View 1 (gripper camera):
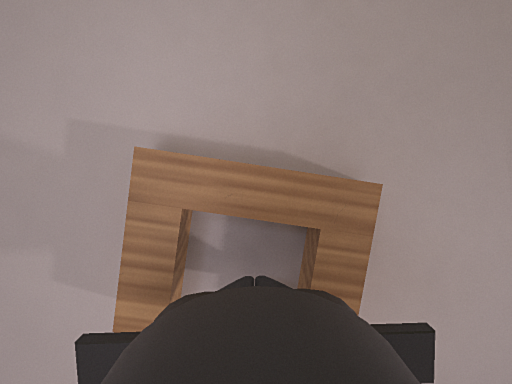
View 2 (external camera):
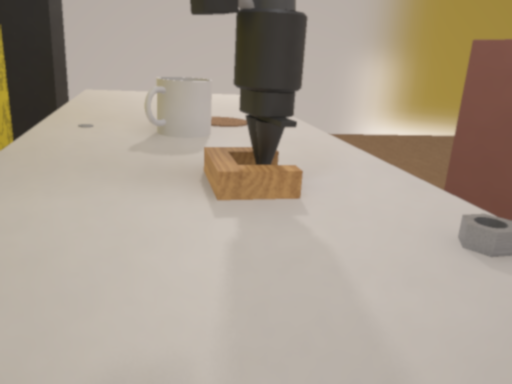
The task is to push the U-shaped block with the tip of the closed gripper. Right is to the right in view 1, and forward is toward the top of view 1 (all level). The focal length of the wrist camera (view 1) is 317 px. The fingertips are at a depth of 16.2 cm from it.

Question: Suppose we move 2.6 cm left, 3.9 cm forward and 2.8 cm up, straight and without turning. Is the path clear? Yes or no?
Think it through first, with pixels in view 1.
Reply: Path of the gripper's tip: (254, 283) to (191, 216)
Height above the table: 1.1 cm to 3.9 cm
Nothing is in the way.
Answer: Yes
